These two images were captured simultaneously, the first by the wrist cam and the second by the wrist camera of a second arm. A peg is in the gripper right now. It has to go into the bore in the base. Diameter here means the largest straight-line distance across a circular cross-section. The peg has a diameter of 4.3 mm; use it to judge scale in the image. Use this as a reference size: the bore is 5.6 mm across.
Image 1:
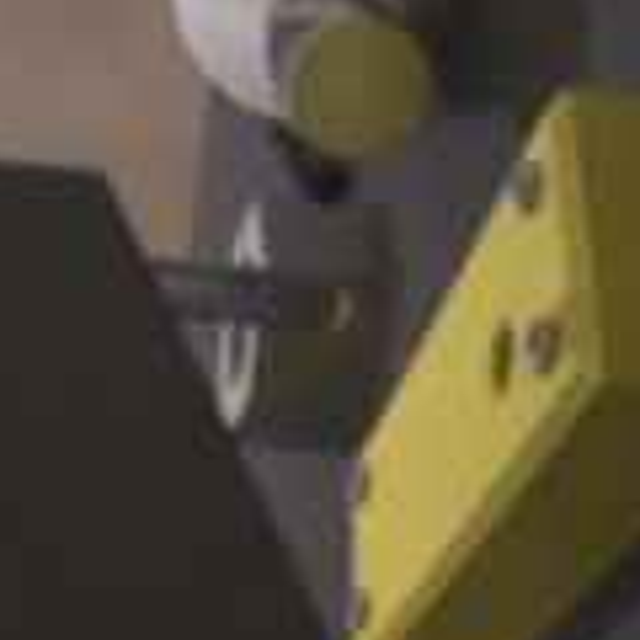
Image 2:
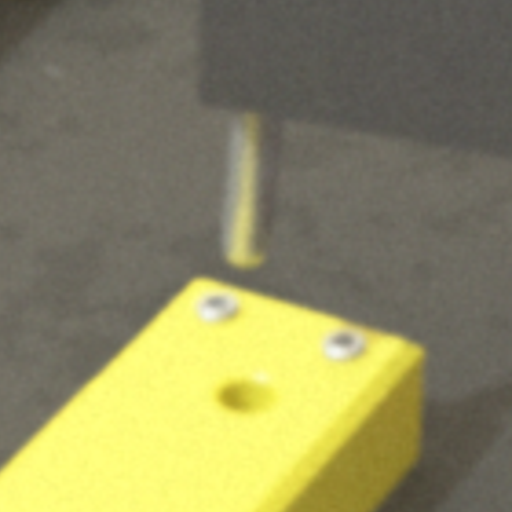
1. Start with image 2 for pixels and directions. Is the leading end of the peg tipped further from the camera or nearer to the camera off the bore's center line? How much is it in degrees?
Nearer, 2°

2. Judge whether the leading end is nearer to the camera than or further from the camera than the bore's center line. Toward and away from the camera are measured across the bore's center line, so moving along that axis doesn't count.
Further
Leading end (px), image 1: (348, 307)
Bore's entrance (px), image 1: (500, 359)
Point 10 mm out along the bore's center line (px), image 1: (374, 345)
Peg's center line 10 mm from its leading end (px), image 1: (217, 292)
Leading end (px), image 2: (243, 261)
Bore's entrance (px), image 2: (247, 393)
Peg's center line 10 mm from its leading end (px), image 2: (253, 163)
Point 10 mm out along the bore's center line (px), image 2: (247, 302)
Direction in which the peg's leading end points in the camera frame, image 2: [0.00, 0.79, 0.62]
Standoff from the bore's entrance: 0.0125 m
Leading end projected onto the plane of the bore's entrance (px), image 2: (243, 375)
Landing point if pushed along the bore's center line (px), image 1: (508, 325)

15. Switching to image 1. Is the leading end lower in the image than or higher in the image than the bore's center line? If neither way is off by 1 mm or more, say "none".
Higher

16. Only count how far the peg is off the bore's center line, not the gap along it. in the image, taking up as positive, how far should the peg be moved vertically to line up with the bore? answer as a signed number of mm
-2.6 mm
